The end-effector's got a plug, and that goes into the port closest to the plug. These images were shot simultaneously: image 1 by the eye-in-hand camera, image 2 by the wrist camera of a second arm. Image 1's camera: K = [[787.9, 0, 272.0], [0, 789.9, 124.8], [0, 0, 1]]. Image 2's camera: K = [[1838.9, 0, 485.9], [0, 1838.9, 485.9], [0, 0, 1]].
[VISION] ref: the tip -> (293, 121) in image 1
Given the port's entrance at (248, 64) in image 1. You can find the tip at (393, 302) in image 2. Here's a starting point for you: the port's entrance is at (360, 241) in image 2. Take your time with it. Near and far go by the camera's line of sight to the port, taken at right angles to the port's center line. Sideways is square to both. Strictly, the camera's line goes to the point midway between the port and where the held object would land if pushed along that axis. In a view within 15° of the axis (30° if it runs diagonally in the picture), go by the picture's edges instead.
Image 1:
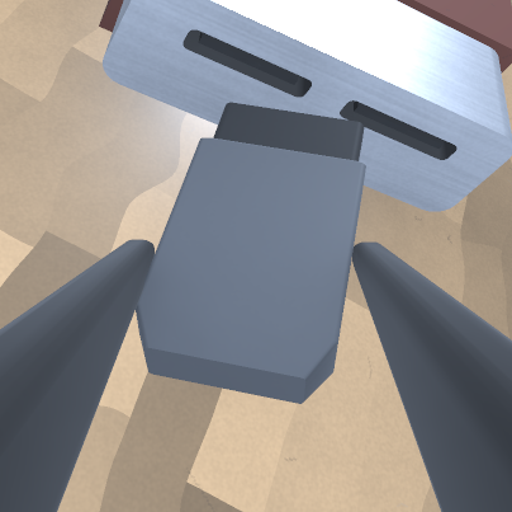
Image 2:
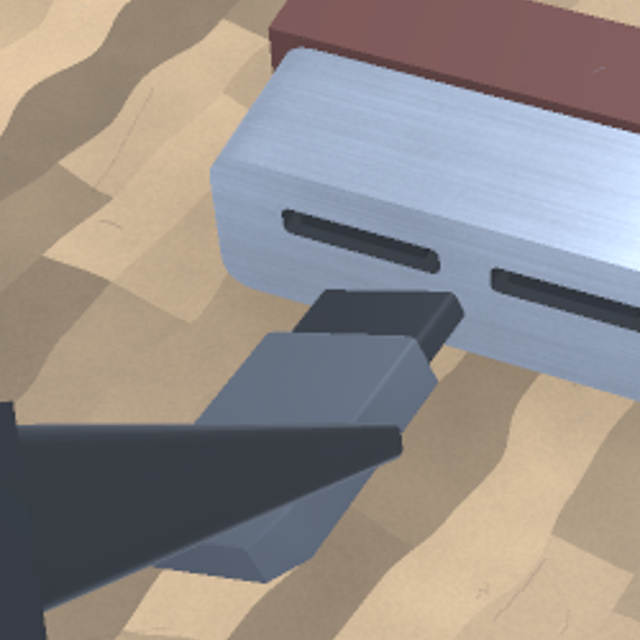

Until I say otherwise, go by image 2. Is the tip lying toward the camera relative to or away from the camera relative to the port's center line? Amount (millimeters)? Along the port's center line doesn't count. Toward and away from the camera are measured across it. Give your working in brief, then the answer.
Image 2: tip at (393, 302), port at (360, 241)
Image 1: tip at (293, 121), port at (248, 64)
Let g be the gap along the axis, d the offset away from image 2's camera, and s the offset to the right in image 2
s ≈ 8.9 mm
In image 2 it looks 5.4 mm out along the axis: 0.77 g + 0.63 d - 0.01 s = 5.4
In image 1 it looks 10.0 mm across the axis (right is positive): -0.65 d + 0.76 s = 10.0
Solving: g = 11.2 mm, d = -5.0 mm
Answer: Toward, 5.0 mm
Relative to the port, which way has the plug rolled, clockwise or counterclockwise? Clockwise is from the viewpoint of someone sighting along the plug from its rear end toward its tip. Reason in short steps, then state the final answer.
Across its tip, its midline runs from (386, 289) to (399, 315)
Matched to the port, that would run from (392, 290) to (393, 314)
So it's rolled about 26° counterclockwise
Answer: Counterclockwise
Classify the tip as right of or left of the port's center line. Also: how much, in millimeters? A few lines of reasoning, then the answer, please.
Tip at (393, 302), port at (360, 241)
Gap along the axis ≈ 11.2 mm
Pushed straight in, it lands at (420, 252)
Its miss has a component of 57.9 px right
Scale that way ≈ 6.52 px/mm
Offset = 57.9 / 6.52 = 8.9 mm
Answer: Right, 8.9 mm
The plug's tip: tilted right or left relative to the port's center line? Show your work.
Tip at (393, 302)
50 mm back along its center line: (209, 541)
If it were straight, that would be at (252, 559)
The difference has a component of 45.9 px left
At about 7.45 px/mm, that's 45.9 / 7.45 = 6.2 mm
Its rear end leans asin(6.2 / 50) = 7° that way, so its tip points right
Answer: Right
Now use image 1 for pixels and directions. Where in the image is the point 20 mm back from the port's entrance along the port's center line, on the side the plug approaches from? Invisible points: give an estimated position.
(236, 140)
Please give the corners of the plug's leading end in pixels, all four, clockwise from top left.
(225, 100), (365, 121), (362, 142), (225, 120)
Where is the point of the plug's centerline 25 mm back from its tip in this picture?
(266, 222)
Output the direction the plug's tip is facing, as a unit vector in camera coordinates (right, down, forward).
[0.20, -0.66, 0.73]
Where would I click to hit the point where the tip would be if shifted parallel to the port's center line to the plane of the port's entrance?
(297, 80)
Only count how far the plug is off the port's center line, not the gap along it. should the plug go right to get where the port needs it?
no
